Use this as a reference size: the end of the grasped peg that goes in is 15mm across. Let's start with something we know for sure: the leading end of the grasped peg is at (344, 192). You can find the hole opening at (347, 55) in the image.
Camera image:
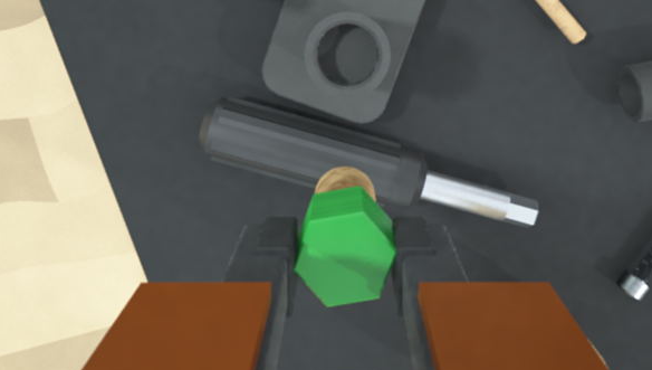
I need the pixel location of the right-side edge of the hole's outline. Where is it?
(379, 55)

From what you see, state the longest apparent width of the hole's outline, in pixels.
63 px

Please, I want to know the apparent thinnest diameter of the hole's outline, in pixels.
63 px

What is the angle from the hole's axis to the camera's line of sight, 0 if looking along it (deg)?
3.2 degrees

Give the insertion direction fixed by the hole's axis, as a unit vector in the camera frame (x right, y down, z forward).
[0.00, -0.12, 0.99]

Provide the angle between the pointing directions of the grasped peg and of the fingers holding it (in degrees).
0.0 degrees

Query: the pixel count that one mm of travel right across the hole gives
4.0

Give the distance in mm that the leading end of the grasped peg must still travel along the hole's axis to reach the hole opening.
Unclear when looking along the axis: about 0 to 13 mm. A look from the side would settle it.

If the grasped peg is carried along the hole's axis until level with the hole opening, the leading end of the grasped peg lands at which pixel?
(344, 192)

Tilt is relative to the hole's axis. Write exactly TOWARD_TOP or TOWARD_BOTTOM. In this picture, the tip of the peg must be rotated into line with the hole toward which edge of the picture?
TOWARD_BOTTOM

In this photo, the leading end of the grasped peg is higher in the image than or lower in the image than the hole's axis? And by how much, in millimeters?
Lower, 34.8 mm

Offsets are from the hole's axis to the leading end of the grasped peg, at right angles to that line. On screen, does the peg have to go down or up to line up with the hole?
Up

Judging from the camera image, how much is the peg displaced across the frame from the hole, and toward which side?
0.7 mm toward the left

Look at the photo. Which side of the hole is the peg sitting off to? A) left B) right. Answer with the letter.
A

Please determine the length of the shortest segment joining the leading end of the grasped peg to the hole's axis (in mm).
34.8 mm
